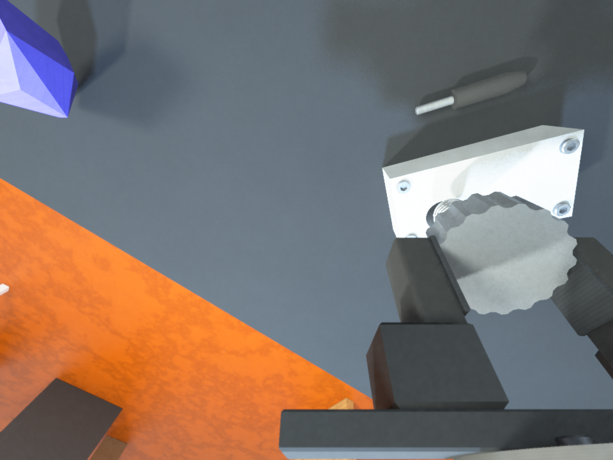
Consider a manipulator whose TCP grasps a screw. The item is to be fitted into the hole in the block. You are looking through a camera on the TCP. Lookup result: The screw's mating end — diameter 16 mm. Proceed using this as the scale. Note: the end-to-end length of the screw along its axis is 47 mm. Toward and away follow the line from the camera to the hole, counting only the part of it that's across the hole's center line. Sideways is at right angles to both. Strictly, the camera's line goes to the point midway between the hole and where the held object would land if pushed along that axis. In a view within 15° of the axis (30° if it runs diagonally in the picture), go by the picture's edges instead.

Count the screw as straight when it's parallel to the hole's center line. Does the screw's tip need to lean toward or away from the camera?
It needs to lean toward the camera.
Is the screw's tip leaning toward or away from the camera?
It's leaning away from the camera.
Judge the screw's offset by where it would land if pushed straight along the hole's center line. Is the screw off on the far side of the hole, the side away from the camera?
No
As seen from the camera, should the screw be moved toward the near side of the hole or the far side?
far
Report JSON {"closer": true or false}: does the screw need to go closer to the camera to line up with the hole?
{"closer": false}
